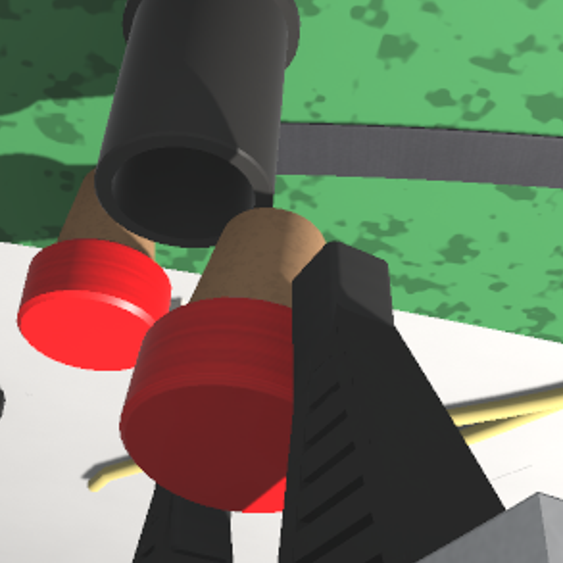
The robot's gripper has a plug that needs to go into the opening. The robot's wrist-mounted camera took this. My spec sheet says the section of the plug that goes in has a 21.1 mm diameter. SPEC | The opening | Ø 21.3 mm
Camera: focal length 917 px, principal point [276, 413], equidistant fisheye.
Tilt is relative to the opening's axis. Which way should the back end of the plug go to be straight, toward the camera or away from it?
Away from the camera, by 10°.
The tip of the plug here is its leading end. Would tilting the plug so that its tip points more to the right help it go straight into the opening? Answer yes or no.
no
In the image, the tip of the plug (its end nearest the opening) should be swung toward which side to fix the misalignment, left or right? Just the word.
left
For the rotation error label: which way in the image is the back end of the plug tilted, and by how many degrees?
Left, 5°
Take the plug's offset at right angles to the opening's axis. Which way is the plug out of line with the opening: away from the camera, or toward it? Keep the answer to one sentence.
It is out of line away from the camera.
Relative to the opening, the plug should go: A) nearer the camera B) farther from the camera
A
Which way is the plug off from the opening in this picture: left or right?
right
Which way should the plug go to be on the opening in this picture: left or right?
left
